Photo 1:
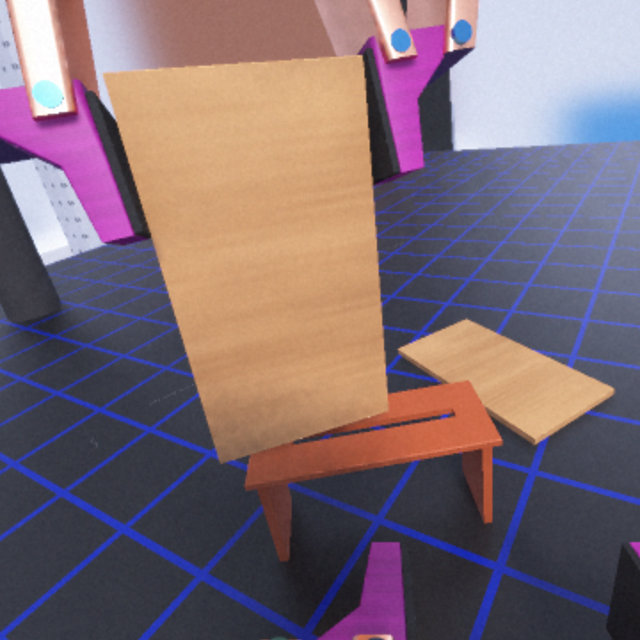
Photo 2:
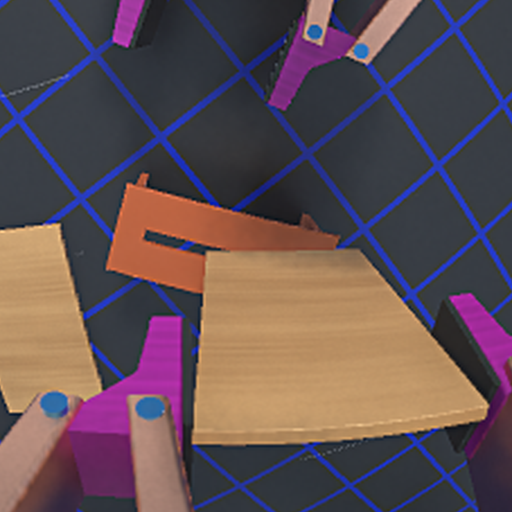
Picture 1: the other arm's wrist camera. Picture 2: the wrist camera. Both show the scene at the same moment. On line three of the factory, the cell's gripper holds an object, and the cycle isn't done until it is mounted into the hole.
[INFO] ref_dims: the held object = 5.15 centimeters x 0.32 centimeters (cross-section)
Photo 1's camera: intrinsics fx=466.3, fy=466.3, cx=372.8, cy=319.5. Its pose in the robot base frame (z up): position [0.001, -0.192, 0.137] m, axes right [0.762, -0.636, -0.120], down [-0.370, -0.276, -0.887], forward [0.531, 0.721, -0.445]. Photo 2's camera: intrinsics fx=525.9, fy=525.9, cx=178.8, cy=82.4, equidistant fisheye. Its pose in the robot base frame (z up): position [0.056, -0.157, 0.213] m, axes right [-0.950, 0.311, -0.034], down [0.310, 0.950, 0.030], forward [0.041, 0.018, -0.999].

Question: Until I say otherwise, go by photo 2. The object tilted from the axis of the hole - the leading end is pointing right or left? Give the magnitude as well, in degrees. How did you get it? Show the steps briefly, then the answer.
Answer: Leading end at (283, 255)
50 mm back along its center line: (307, 318)
If it were straight, that would be at (314, 324)
The difference has a component of 5.6 px left
At about 4.08 px/mm, that's 5.6 / 4.08 = 1.4 mm
Its back end leans asin(1.4 / 50) = 2° that way, so its leading end points right
=> 2° right
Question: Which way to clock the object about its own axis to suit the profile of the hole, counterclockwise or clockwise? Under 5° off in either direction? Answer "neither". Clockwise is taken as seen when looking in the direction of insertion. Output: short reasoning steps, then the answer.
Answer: Across its leading end, its midline runs from (206, 255) to (357, 253)
Matched to the hole, that would run from (209, 237) to (354, 271)
So it's rolled about 15° counterclockwise
=> clockwise
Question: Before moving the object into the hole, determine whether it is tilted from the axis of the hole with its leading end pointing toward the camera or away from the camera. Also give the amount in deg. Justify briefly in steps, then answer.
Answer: If it were straight, the object would be seen about 23° from end-on
It's seen about 20° from end-on
Its back end leans 23 - 20 = 3° toward the camera, so its leading end points away from the camera
=> 3° away
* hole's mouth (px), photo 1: (374, 425)
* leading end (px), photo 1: (307, 433)
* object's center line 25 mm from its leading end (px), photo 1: (295, 363)
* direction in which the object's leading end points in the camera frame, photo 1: [0.07, 0.88, 0.46]
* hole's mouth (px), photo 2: (218, 254)
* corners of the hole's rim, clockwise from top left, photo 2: (145, 229), (292, 265), (288, 276), (142, 241)
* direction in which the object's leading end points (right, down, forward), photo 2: [0.07, 0.00, 1.00]
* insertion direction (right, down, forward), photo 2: [0.03, -0.03, 1.00]
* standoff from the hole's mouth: 7.8 mm
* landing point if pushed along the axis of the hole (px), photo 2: (280, 247)
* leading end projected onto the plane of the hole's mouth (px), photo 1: (312, 452)
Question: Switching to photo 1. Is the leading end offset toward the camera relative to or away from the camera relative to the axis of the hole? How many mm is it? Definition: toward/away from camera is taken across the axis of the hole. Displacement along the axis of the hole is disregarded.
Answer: 6.3 mm toward
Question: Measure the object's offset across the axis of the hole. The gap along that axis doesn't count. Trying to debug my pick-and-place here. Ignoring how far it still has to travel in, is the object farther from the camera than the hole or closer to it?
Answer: Closer
